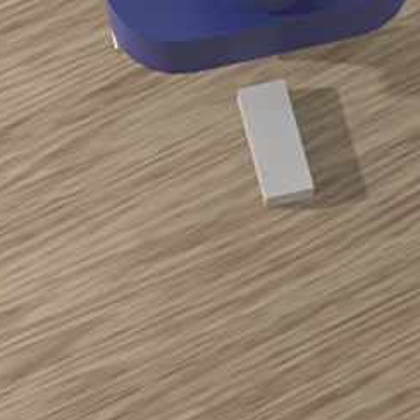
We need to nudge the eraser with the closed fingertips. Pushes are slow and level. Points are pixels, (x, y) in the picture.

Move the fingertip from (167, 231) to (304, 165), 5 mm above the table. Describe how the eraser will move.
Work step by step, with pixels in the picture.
In the picture, it goes mostly right.
The center of mass is at (275, 143).
The push's line passes below the center of mass.
Pushing right, below the center of mass, turns it counterclockwise.
Answer: It slides, and turns counterclockwise by about 50° (seen from above).
